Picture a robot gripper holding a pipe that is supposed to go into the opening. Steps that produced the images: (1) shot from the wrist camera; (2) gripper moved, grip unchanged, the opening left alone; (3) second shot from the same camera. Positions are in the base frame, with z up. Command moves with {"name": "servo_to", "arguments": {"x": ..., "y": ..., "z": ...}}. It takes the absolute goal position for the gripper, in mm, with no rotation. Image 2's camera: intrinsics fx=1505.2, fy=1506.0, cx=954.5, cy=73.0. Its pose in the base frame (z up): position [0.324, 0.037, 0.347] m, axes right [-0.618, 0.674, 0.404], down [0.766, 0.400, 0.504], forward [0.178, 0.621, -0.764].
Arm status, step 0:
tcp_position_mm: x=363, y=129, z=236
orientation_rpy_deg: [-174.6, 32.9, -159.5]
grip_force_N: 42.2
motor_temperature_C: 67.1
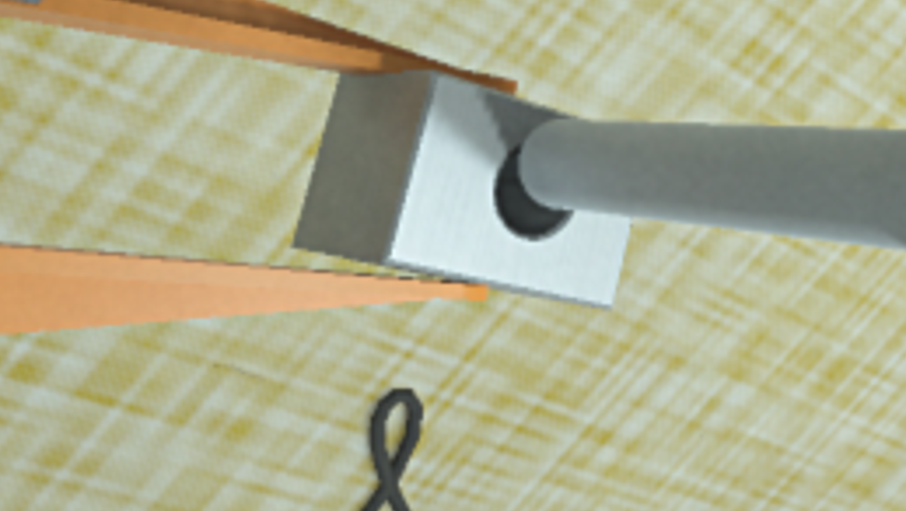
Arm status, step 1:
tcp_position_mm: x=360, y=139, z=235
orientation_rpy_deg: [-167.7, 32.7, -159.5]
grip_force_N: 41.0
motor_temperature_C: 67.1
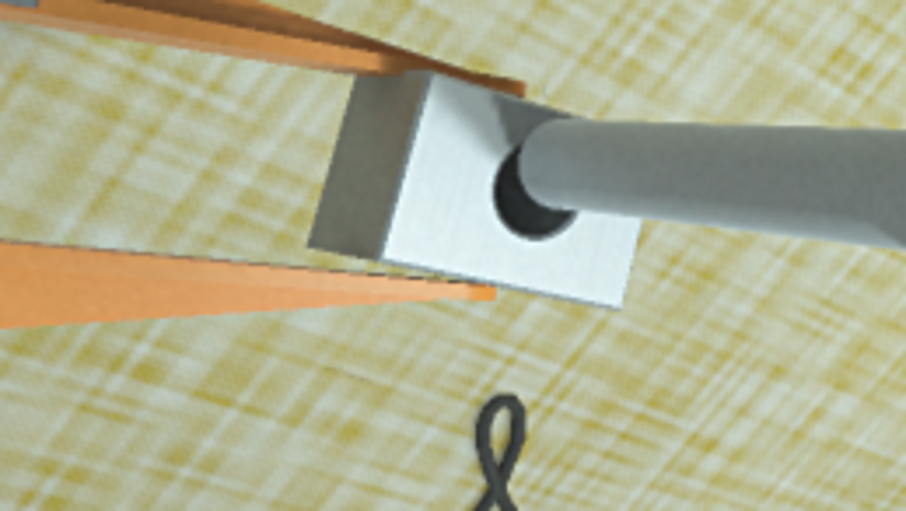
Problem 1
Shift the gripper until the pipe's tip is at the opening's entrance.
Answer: {"name": "servo_to", "arguments": {"x": 364, "y": 137, "z": 237}}
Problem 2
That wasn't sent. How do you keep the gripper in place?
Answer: {"name": "servo_to", "arguments": {"x": 360, "y": 139, "z": 235}}
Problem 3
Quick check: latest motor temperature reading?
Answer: 67.1 C
